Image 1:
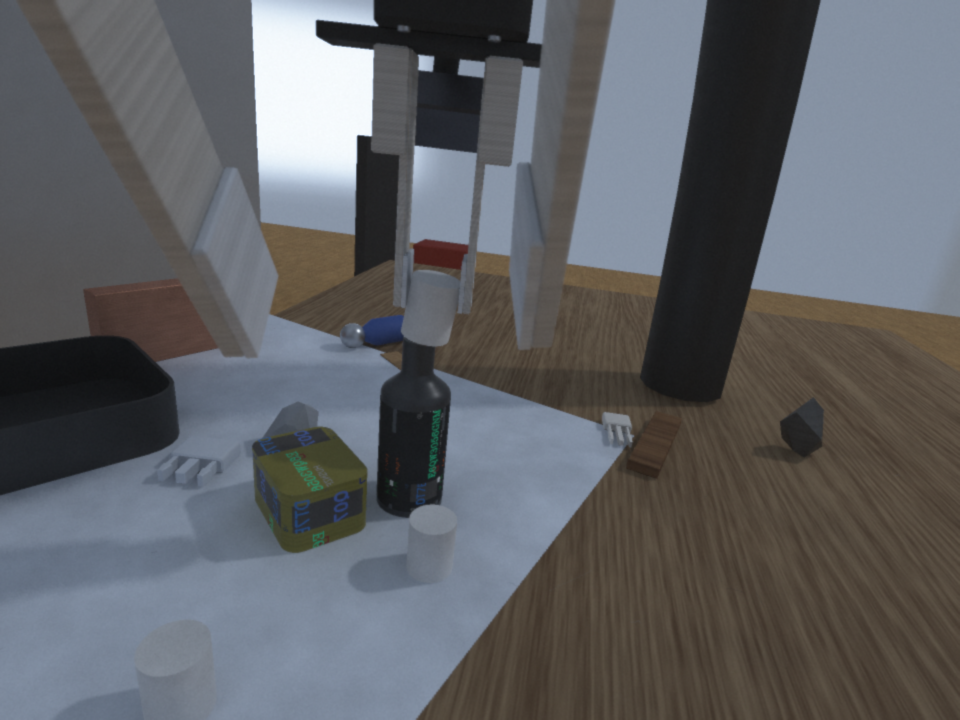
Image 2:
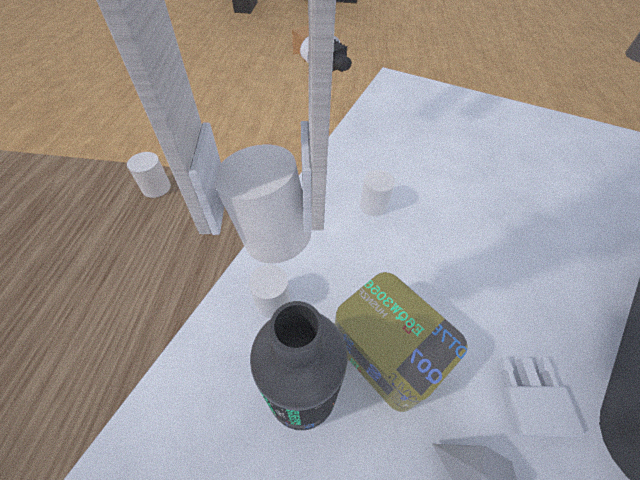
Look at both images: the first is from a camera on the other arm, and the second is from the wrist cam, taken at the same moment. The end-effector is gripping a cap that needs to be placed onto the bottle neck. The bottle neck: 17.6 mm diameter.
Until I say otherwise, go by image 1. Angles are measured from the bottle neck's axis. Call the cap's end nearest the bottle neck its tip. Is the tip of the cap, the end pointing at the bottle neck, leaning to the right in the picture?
No

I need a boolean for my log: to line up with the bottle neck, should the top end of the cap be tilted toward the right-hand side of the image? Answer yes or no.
no

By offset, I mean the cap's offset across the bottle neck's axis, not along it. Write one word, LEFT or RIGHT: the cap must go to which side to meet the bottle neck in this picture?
LEFT

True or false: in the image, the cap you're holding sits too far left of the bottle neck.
False

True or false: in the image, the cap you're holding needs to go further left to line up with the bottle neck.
True

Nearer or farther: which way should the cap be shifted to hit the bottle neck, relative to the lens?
Farther

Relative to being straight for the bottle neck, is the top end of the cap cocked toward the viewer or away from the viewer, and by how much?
Toward the viewer, 4°
